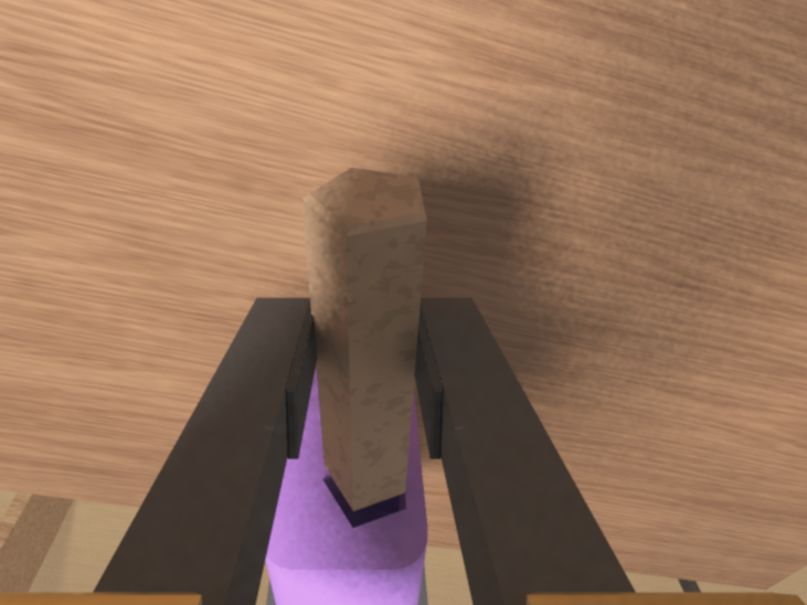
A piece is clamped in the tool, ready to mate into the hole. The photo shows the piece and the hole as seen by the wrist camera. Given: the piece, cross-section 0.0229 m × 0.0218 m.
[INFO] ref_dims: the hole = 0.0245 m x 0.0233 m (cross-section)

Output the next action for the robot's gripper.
It's lined up and straight, so push it straight in.
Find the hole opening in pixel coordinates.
[367, 479]
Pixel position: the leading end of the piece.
[367, 467]
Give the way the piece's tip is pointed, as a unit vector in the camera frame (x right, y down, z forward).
[0.00, 0.86, 0.51]
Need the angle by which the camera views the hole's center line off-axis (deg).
28
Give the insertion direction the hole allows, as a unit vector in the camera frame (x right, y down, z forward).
[0.00, 0.86, 0.51]
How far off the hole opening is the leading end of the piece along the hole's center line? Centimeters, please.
0.6 cm
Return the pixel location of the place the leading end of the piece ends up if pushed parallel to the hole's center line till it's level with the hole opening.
[367, 480]
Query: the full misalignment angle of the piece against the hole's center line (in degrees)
0
